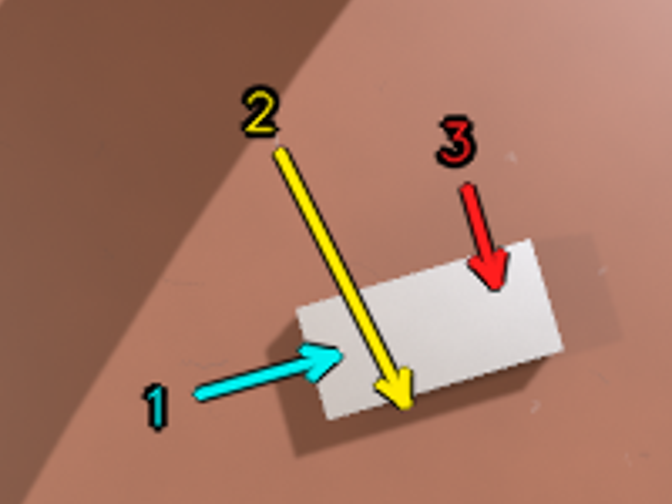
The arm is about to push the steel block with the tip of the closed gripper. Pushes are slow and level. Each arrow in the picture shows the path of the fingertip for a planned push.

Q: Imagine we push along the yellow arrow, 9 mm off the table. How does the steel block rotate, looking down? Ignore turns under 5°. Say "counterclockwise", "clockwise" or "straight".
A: counterclockwise
